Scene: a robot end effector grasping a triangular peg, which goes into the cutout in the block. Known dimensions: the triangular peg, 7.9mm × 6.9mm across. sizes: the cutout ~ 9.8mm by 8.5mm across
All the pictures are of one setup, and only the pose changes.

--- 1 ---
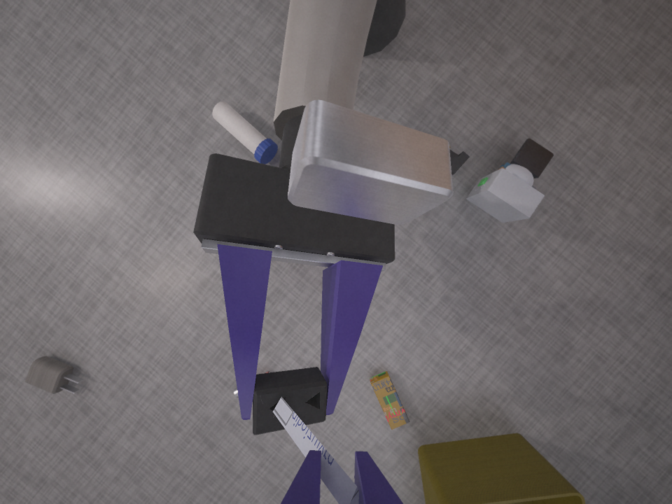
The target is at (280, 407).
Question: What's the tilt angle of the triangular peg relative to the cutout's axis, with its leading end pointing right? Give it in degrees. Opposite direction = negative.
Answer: -18
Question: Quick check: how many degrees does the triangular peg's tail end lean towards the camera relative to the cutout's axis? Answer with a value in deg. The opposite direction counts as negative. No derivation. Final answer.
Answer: -4
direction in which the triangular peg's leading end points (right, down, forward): [-0.59, -0.04, 0.80]
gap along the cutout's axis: 2 mm

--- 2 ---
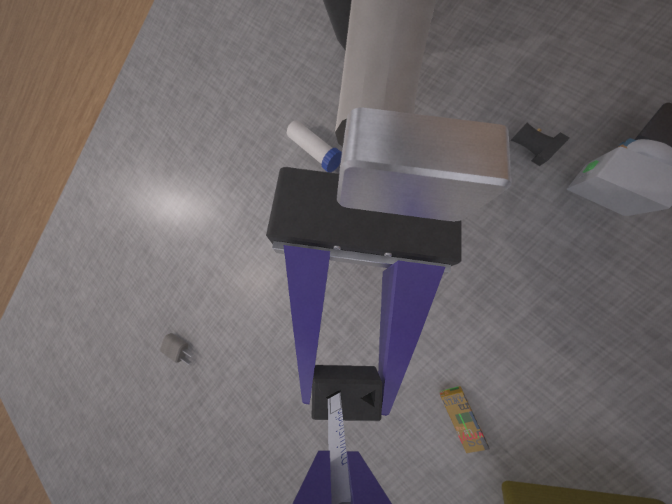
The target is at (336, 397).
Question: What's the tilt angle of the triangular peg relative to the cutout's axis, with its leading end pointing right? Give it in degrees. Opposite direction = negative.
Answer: 0
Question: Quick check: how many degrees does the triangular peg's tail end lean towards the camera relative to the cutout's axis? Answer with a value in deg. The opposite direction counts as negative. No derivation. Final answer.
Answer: 0
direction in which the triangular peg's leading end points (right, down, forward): [-0.01, 0.00, 1.00]
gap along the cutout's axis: 1 mm

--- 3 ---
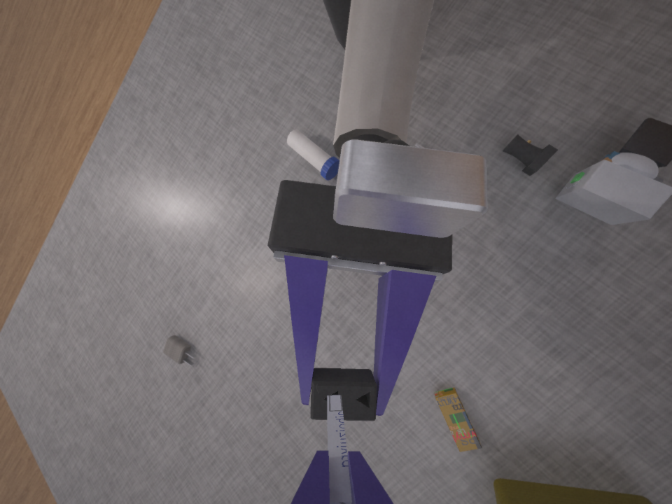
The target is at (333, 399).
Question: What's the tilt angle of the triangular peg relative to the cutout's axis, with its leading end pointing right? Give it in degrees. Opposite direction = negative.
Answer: 0
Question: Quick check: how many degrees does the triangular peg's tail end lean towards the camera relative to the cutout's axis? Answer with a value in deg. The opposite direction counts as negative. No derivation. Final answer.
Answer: 0
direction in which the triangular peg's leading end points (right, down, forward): [-0.01, 0.00, 1.00]
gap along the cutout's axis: 11 mm

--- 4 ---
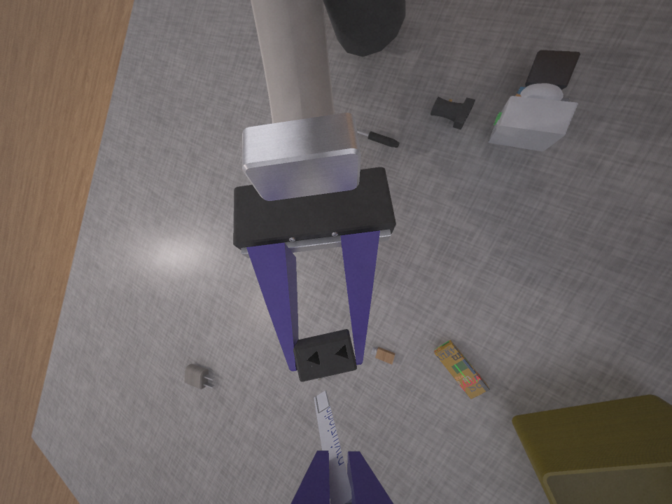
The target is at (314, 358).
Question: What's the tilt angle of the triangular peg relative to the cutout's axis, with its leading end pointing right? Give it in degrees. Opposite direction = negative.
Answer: -12
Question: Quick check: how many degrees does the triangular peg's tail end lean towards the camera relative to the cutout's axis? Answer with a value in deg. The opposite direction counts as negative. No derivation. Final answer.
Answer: -3
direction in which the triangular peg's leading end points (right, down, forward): [-0.16, -0.04, 0.99]
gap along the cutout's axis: 28 mm

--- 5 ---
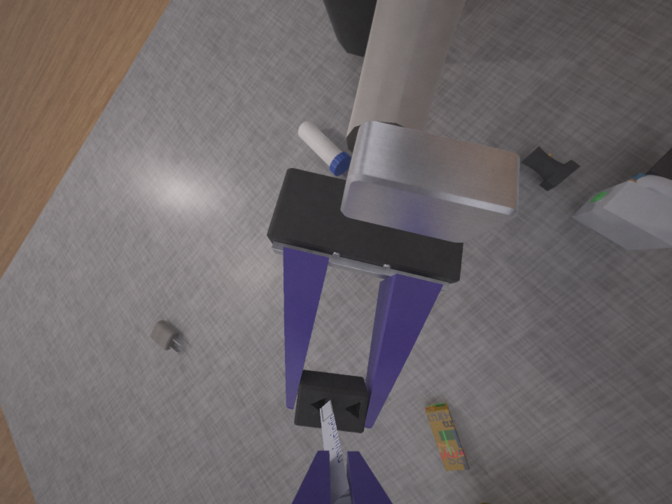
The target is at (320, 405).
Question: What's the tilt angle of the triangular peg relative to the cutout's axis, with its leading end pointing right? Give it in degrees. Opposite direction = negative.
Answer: -5
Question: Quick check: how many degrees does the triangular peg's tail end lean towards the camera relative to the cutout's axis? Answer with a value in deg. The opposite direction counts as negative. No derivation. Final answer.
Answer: 6
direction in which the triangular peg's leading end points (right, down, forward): [-0.09, 0.11, 0.99]
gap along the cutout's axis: 1 mm

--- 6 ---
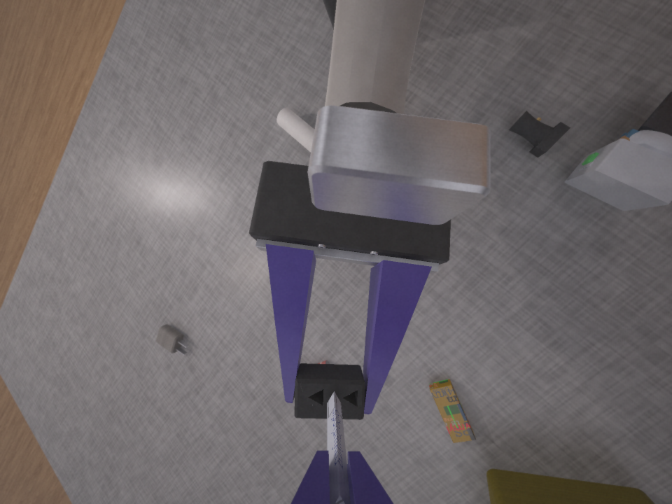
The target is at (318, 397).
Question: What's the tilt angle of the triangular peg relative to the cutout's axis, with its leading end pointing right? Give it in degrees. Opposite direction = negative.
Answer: 0
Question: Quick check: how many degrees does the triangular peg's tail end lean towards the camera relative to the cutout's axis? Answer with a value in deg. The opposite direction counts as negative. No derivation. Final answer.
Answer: 3
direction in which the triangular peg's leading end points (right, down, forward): [-0.01, 0.00, 1.00]
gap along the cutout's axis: 2 mm

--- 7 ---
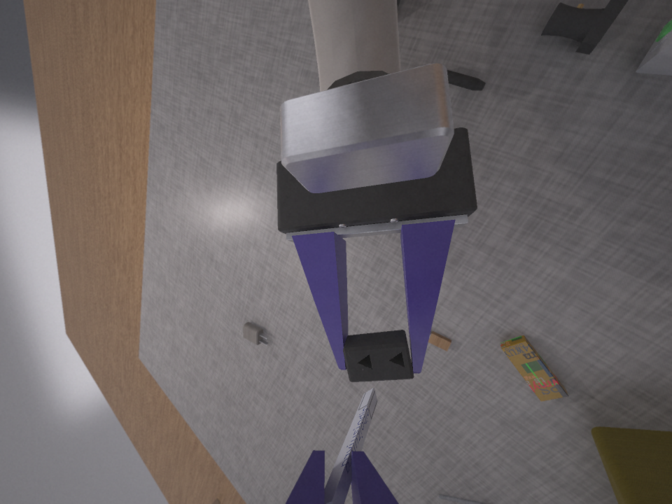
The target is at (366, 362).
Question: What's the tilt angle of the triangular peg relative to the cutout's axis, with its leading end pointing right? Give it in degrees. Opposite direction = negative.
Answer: 11
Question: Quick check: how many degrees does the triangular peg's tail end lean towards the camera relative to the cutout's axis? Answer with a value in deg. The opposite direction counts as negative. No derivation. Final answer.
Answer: -1
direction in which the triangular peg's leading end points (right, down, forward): [0.41, -0.13, 0.91]
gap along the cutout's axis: 19 mm
